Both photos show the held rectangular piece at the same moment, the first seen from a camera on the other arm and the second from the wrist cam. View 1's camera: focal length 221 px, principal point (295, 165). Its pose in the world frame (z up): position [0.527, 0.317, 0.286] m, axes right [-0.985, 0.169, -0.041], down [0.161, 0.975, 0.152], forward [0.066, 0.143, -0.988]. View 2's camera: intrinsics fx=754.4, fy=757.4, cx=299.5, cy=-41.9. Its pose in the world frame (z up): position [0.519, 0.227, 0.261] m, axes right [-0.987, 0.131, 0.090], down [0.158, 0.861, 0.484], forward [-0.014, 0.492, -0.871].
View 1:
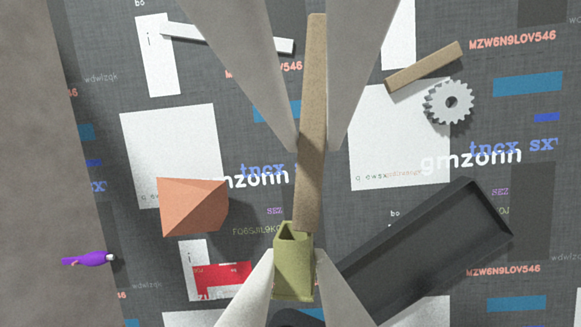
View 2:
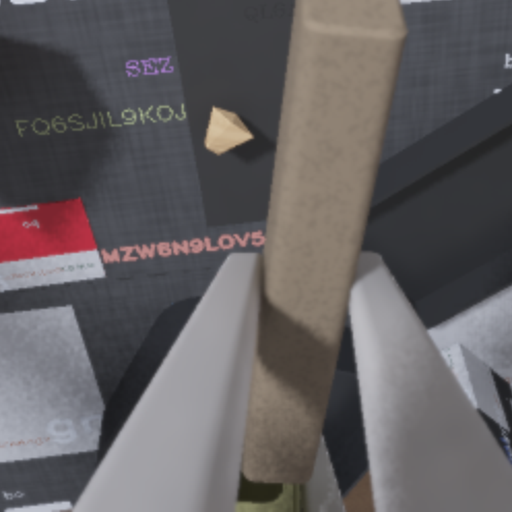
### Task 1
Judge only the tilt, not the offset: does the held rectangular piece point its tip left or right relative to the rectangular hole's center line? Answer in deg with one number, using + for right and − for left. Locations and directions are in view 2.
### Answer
-5.4
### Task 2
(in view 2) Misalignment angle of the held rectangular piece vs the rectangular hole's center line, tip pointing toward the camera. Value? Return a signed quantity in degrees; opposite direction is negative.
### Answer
-0.3
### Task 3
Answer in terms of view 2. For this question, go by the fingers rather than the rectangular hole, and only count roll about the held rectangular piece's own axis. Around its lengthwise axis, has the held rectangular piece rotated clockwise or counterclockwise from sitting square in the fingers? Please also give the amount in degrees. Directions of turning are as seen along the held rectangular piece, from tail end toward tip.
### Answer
0.6° counterclockwise
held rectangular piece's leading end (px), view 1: (305, 224)
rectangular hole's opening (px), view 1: (294, 230)
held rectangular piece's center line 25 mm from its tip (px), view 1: (310, 172)
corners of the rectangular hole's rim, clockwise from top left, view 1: (285, 221), (309, 222), (306, 240), (277, 239)
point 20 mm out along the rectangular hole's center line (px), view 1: (294, 189)
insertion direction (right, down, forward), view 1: [0.02, 0.99, 0.13]
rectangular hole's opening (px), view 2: (247, 438)
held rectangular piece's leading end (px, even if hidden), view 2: (277, 426)
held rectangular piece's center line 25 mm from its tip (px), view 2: (293, 332)
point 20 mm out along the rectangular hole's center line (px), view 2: (246, 365)
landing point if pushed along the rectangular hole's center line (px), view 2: (277, 437)
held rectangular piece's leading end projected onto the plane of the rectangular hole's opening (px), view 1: (305, 230)
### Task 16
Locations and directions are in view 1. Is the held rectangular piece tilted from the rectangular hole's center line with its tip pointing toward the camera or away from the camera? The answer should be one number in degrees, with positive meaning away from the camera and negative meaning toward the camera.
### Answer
+0.6
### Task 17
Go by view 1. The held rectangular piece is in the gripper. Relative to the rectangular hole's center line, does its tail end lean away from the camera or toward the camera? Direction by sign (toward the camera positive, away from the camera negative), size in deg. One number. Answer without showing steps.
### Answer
+0.6
